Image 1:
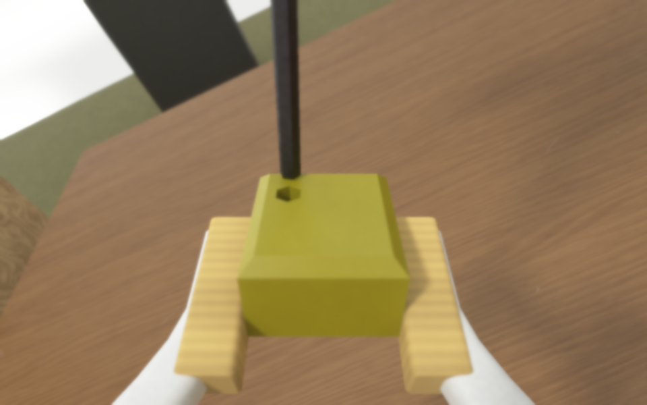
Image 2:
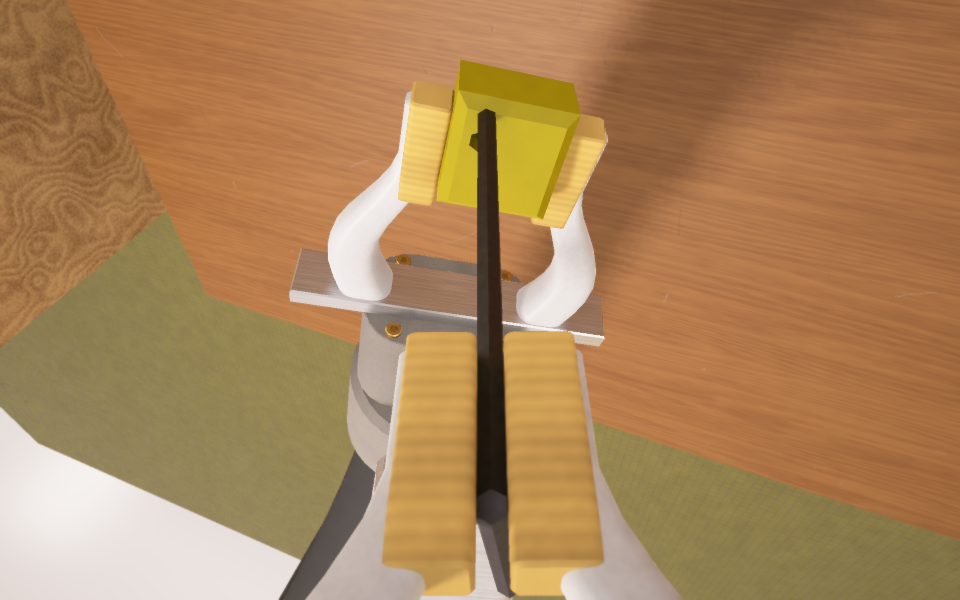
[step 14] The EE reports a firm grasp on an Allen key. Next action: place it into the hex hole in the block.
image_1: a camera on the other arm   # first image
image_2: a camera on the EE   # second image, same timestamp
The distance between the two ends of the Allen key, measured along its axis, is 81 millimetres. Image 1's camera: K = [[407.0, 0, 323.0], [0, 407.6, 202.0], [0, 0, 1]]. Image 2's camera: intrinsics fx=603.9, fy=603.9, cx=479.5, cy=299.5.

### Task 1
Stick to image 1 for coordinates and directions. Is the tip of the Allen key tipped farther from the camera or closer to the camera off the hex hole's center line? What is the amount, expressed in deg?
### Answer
farther, 4.3 degrees
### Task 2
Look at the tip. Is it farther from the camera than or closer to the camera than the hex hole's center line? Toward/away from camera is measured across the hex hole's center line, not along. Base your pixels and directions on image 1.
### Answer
farther
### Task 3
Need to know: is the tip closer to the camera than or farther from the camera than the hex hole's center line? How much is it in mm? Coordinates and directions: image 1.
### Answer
farther, 6 mm
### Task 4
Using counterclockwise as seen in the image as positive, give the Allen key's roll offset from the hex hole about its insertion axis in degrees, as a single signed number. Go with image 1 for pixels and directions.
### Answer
18.1
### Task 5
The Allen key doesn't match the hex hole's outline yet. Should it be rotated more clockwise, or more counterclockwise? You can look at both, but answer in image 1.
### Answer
It should be rotated more clockwise.
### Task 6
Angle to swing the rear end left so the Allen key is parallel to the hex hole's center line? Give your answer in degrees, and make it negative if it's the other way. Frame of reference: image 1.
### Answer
0.8
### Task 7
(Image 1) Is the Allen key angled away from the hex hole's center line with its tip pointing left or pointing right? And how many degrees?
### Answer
left, 0.8 degrees
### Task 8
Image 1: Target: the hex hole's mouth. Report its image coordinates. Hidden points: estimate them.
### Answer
[288, 193]
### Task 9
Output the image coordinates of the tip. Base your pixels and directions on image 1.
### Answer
[290, 174]
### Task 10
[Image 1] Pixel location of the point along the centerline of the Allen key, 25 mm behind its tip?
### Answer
[285, 38]
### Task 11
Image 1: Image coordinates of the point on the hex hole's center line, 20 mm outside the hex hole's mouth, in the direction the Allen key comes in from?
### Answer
[281, 82]
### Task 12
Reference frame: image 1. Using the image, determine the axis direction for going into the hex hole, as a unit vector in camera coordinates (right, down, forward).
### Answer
[0.00, 0.81, 0.59]
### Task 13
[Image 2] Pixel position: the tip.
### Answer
[486, 116]
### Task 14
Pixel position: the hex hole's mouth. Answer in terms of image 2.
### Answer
[480, 141]
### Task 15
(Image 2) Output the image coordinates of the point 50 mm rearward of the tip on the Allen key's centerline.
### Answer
[489, 314]
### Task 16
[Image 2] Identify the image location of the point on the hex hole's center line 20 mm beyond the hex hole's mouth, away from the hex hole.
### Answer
[480, 200]
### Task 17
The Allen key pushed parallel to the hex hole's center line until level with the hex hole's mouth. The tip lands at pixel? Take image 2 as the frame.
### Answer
[486, 116]
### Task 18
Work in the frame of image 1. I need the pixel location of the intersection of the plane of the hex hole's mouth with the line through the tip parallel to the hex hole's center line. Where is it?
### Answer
[290, 176]
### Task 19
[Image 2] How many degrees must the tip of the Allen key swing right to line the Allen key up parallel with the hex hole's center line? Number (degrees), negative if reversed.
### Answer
0.3
